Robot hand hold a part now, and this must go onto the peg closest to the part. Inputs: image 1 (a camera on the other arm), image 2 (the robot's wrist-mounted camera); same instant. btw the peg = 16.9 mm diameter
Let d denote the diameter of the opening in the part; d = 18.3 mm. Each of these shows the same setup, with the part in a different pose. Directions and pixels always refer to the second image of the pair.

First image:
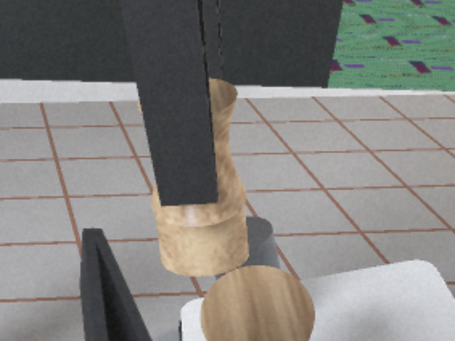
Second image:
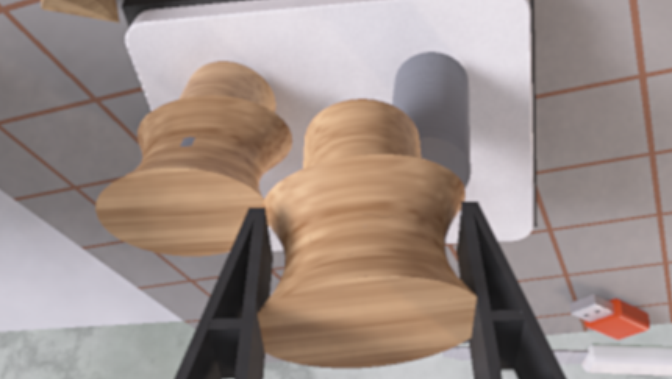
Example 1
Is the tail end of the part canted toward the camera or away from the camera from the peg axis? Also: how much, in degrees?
away, 5°
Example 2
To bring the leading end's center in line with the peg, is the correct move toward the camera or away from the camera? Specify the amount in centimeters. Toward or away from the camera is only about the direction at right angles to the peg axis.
away, 0.7 cm
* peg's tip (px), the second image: (426, 172)
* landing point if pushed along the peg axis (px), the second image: (362, 137)

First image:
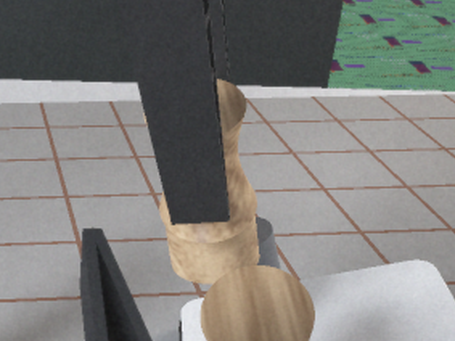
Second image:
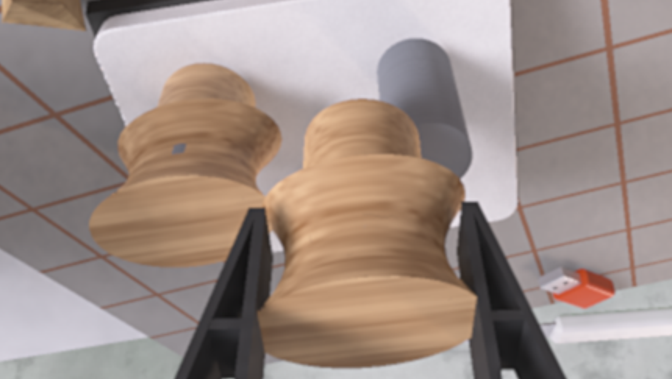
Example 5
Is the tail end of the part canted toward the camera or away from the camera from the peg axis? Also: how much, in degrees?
away, 5°
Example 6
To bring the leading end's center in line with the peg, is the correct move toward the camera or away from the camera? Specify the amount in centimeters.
away, 0.7 cm
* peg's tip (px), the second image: (429, 158)
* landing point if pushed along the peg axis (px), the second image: (361, 139)

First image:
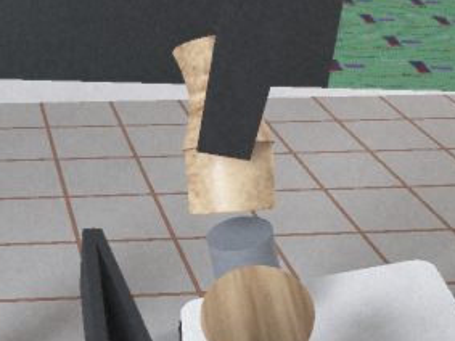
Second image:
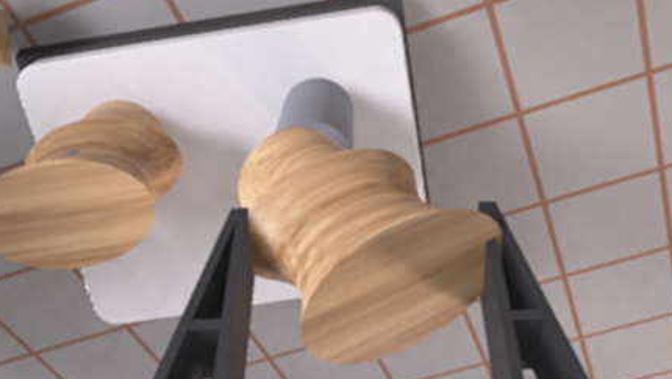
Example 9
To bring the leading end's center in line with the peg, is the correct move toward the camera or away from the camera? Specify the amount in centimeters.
toward, 0.1 cm
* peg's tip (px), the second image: (311, 161)
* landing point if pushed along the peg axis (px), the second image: (294, 162)

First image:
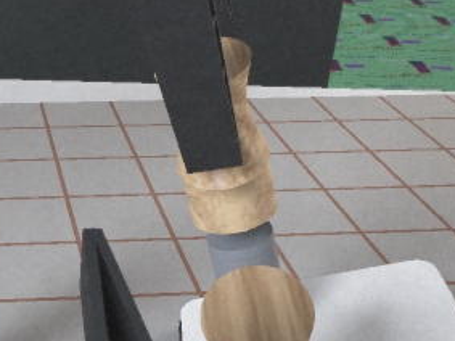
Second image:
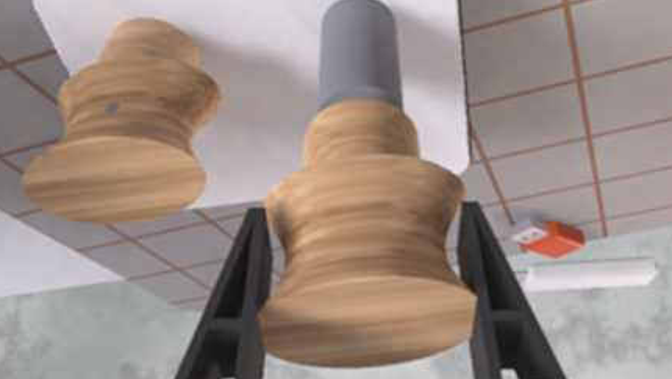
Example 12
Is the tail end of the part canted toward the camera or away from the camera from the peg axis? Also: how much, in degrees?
0°
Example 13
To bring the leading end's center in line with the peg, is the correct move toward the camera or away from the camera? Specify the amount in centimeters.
0.0 cm
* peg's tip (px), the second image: (361, 121)
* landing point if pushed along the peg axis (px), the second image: (361, 121)
